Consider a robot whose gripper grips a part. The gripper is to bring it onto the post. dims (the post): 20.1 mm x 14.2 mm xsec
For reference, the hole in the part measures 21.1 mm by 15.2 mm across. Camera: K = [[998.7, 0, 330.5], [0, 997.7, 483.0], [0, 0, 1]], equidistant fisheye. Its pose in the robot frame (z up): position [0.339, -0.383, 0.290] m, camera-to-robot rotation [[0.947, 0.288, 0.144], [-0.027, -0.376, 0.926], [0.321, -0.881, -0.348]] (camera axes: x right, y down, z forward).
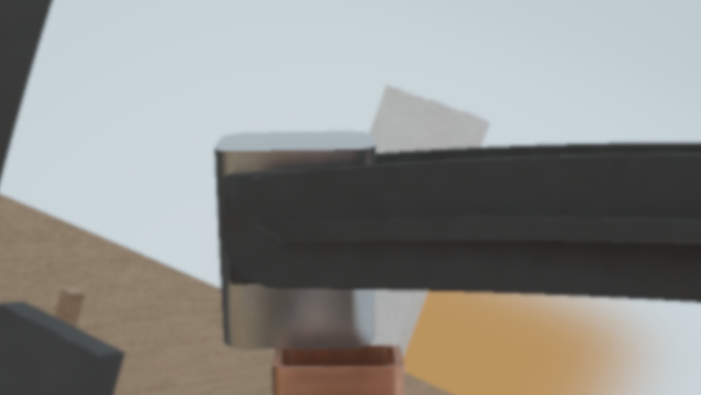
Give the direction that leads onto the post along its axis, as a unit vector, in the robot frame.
[0.33, 0.00, -0.94]
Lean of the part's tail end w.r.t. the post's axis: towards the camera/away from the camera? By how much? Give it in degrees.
7 degrees towards
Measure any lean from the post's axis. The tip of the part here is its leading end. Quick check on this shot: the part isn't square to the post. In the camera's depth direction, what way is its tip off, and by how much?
Away from the camera, 7°
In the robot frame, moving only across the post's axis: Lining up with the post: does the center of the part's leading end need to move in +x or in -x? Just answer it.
+x
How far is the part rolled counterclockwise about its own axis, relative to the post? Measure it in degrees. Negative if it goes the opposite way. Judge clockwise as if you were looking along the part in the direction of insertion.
0
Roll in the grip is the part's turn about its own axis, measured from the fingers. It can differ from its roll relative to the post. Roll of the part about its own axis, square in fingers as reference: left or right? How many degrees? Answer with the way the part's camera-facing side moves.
0 degrees
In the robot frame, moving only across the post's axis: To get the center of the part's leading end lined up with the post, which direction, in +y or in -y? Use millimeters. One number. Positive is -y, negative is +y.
10.6
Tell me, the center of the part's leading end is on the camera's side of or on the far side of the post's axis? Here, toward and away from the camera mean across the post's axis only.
Far side
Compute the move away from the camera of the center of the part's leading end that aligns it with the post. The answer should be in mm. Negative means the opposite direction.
-10.6
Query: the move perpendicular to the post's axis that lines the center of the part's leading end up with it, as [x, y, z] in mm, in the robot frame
[5.6, -10.6, 2.0]
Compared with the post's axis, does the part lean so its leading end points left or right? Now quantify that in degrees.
0 degrees
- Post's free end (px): (338,355)
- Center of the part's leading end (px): (300,330)
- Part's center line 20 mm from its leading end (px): (297,212)
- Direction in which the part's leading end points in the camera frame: [0.01, 0.88, 0.48]
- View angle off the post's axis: 75 degrees
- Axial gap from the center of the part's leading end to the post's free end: 1.7 mm
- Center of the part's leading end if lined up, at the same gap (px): (338,345)
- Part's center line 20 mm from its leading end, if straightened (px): (298,210)
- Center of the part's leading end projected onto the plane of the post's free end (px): (300,339)
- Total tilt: 7 degrees
